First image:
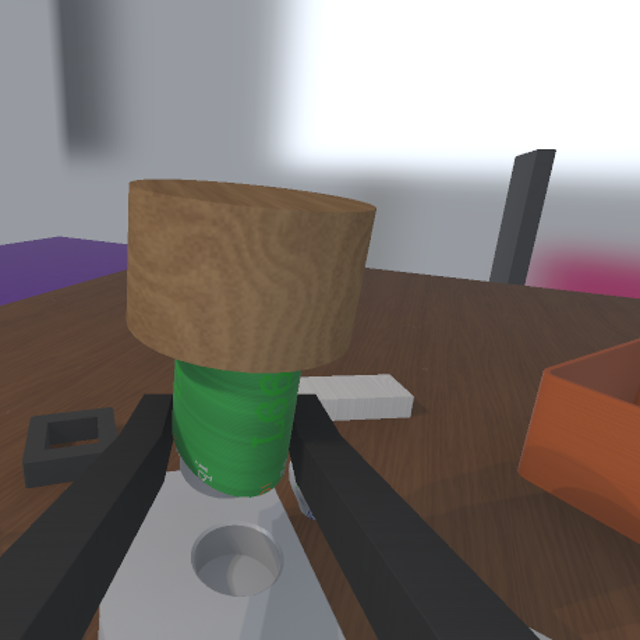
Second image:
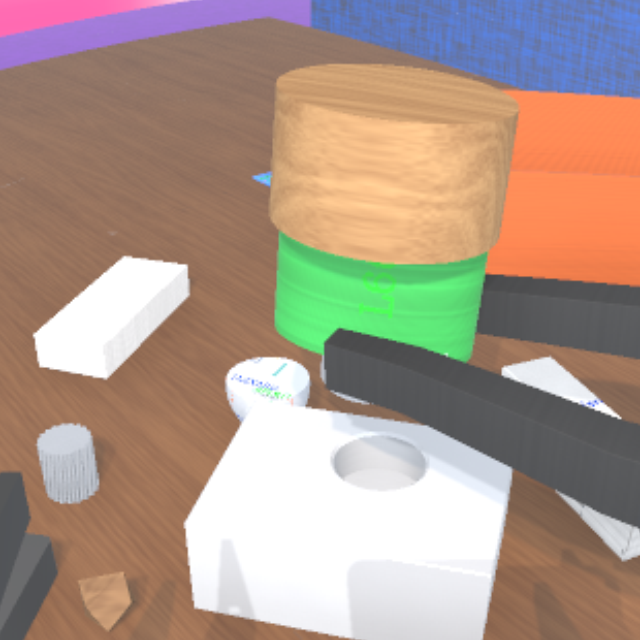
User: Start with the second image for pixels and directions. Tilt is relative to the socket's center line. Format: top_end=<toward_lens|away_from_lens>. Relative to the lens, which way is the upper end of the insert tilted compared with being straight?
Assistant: top_end=away_from_lens
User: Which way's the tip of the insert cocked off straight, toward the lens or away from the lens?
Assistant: Toward
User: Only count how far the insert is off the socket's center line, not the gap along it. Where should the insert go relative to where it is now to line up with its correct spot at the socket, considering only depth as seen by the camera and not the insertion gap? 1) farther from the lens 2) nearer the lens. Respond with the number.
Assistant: 1
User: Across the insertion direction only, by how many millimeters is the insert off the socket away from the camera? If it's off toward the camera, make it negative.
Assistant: -4.1 mm
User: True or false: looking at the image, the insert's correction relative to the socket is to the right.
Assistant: True
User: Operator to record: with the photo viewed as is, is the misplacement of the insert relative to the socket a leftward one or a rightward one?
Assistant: Leftward
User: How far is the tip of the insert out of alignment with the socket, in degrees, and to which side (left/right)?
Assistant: 4 degrees, left
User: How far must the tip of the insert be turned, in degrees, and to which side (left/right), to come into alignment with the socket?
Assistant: 4 degrees, right
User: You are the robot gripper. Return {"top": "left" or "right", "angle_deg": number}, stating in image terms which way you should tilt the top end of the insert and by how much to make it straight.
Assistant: {"top": "left", "angle_deg": 4}
